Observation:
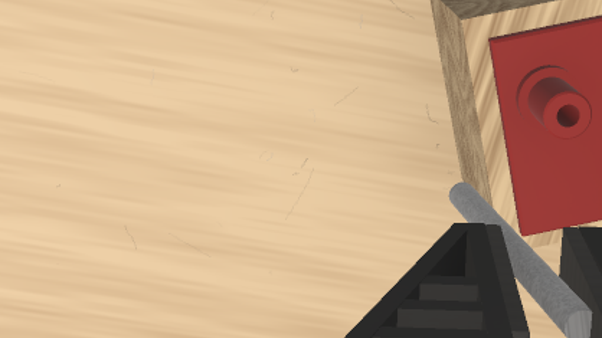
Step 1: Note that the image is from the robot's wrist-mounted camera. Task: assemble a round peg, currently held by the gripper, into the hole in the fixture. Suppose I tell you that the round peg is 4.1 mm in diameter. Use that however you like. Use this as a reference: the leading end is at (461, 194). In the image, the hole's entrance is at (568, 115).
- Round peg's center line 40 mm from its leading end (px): (562, 305)
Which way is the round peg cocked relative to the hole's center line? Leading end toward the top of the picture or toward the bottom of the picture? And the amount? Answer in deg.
Up, 1°
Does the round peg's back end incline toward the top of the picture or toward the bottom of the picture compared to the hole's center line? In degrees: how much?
Down, 1°
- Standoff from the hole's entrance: 41.9 mm
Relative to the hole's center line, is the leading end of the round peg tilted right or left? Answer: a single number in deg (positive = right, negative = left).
-8
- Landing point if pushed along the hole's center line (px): (427, 126)
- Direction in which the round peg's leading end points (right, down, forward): [-0.22, -0.28, 0.94]
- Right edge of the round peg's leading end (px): (474, 193)
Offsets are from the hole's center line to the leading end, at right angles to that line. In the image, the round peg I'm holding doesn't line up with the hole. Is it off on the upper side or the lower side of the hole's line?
lower
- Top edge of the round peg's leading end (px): (461, 182)
